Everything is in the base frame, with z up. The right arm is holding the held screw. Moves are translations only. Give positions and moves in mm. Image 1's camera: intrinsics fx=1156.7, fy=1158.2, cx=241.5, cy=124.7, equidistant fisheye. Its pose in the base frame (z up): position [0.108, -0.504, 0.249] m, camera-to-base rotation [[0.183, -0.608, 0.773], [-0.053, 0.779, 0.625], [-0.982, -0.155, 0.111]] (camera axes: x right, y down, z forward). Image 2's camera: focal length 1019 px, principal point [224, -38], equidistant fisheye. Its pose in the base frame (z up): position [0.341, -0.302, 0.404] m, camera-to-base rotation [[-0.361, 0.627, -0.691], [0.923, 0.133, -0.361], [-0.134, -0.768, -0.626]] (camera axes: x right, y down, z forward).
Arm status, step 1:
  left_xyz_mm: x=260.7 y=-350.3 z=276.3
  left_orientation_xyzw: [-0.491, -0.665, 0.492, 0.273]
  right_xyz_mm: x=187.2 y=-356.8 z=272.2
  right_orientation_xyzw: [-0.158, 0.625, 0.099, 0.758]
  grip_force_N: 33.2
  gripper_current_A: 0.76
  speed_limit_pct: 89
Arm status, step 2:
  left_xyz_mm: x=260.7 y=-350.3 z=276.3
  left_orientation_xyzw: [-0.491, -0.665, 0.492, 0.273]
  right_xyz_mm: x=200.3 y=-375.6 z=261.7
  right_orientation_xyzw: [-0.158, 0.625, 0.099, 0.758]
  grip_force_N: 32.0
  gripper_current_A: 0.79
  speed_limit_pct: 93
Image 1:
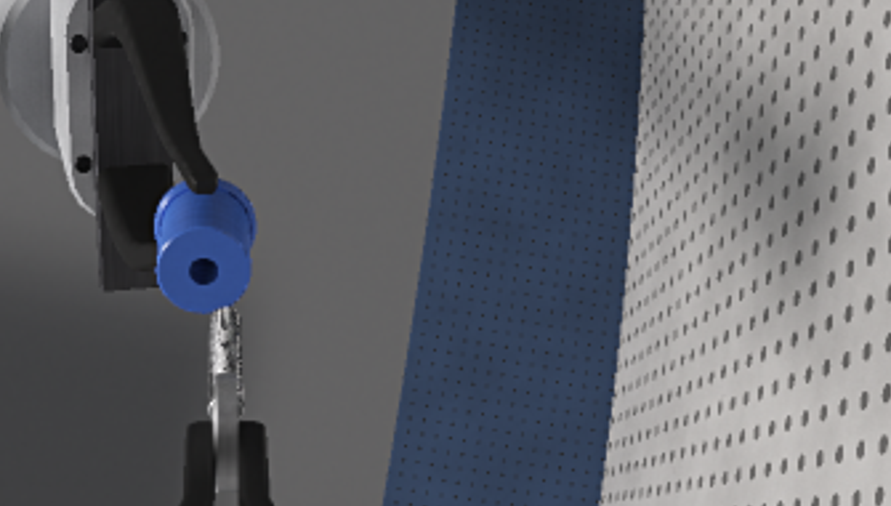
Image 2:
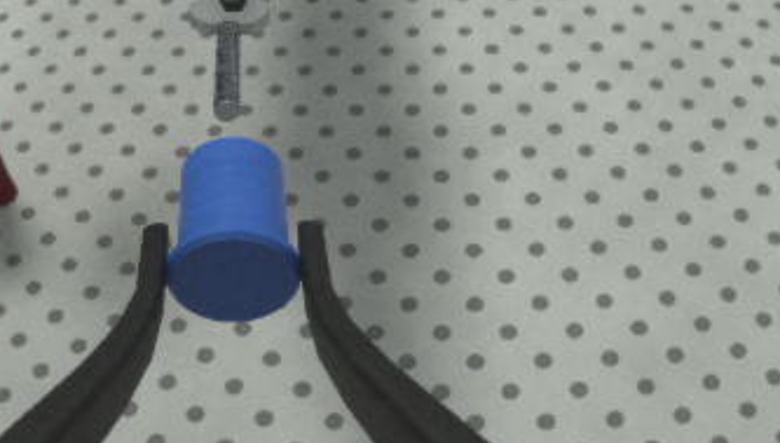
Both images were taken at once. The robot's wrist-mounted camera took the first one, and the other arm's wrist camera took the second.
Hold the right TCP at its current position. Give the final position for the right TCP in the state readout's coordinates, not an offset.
x=200.3 y=-375.6 z=261.7
